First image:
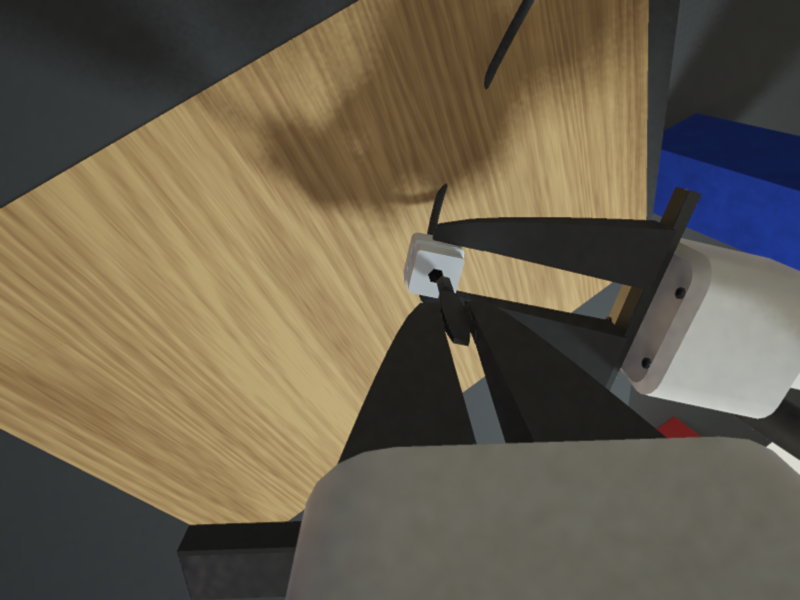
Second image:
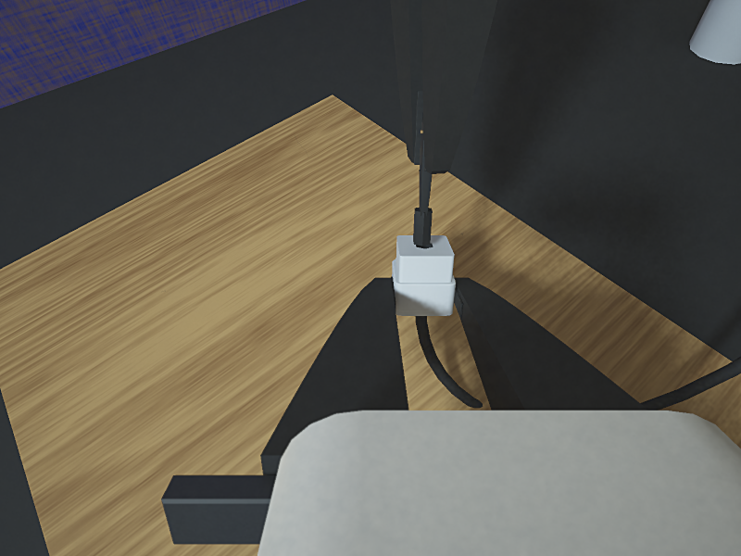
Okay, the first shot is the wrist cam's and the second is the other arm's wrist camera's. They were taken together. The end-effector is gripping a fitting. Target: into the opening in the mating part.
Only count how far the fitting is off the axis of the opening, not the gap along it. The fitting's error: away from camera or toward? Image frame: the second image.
Toward the camera.

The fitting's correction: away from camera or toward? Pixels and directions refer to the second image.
Away from the camera.
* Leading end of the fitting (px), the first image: (443, 282)
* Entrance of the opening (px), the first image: (436, 276)
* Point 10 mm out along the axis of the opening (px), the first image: (438, 284)
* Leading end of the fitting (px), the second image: (421, 242)
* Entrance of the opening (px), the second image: (424, 245)
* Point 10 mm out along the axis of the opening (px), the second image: (425, 219)
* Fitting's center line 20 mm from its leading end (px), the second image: (424, 188)
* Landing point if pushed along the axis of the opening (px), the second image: (421, 248)
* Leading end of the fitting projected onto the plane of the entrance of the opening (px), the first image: (443, 280)
